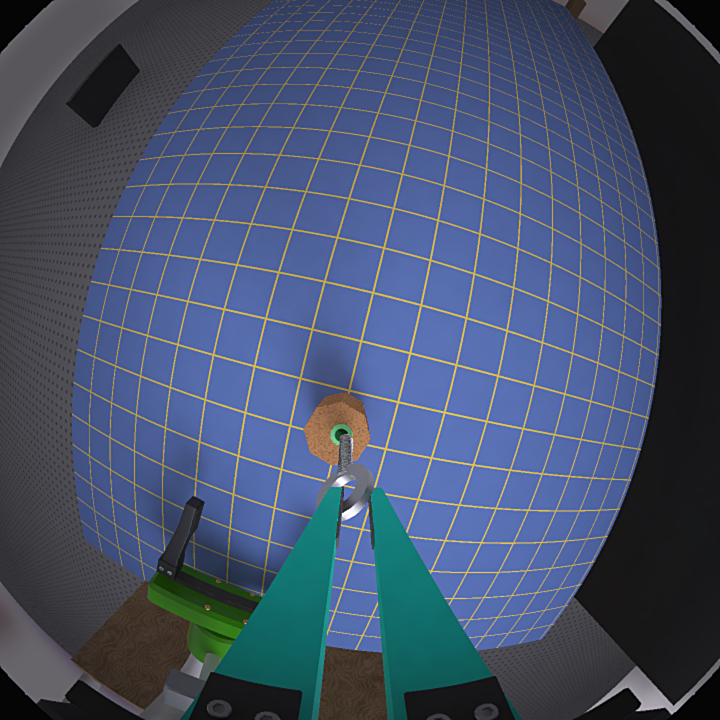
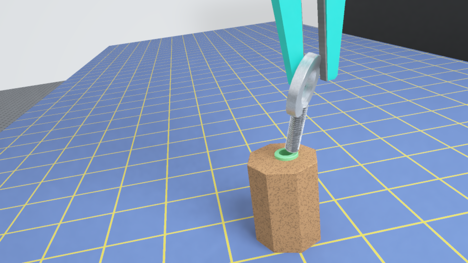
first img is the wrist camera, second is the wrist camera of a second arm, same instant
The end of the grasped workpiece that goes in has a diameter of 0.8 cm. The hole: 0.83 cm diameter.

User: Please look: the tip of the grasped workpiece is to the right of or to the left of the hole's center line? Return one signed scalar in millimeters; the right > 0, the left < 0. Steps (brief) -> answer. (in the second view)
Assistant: Tip at (291, 148), hole at (286, 152)
Gap along the axis ≈ 2.3 mm
Pushed straight in, it lands at (292, 151)
Its miss has a component of 6.0 px to the right
Scale that way ≈ 1.78 px/mm
Offset = 6.0 / 1.78 = 3.4 mm
Answer: +3.4

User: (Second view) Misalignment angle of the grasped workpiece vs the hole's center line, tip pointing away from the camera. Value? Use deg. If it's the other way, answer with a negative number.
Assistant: +19

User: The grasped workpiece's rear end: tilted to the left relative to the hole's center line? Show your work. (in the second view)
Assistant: Tip at (291, 148)
50 mm back along its center line: (306, 73)
If it were straight, that would be at (285, 60)
The difference has a component of 19.3 px to the right
At about 2.06 px/mm, that's 19.3 / 2.06 = 9.4 mm
Its rear end leans asin(9.4 / 50) = 11° that way, so its tip points to the left
Answer: No
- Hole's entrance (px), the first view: (341, 435)
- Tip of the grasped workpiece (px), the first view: (346, 438)
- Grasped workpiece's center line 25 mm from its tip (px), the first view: (345, 467)
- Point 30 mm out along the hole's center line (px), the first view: (338, 450)
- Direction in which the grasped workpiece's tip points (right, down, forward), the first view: [-0.02, -0.37, 0.93]
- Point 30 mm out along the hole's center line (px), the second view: (282, 102)
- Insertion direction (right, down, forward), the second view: [0.13, 0.92, 0.37]
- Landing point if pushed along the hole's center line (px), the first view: (346, 437)

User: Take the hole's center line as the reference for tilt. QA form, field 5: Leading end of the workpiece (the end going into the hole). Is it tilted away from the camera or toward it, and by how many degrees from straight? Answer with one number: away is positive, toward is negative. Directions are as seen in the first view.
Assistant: -21°

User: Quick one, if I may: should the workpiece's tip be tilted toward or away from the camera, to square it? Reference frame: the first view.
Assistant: Away
